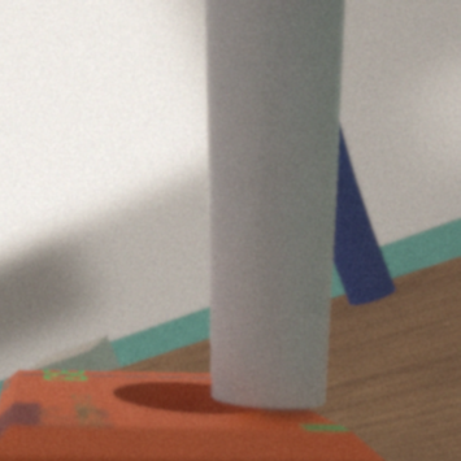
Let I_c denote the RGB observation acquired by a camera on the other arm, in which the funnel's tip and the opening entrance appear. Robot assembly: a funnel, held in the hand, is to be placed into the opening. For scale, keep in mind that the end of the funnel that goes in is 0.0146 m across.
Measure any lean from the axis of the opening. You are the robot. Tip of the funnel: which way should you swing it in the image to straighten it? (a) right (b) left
b
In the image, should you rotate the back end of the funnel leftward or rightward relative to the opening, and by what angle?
Rightward, 2°
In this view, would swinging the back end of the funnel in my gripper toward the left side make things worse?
Yes
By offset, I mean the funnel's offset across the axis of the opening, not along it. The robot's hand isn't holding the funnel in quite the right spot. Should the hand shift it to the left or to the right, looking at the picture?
It should shift it to the left.
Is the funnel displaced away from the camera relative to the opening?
No
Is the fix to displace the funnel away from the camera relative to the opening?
Yes
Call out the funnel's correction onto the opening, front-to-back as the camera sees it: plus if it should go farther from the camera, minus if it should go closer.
+1.5 mm
